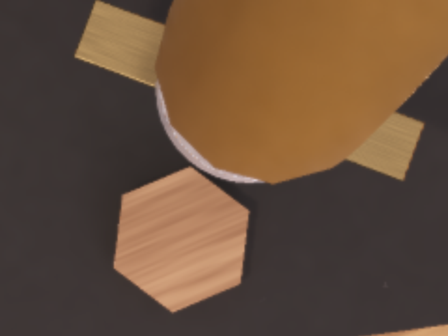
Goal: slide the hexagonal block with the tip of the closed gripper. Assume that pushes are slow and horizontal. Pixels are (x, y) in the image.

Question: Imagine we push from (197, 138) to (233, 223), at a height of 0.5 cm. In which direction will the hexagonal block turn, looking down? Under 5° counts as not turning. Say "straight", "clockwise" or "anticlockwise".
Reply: clockwise
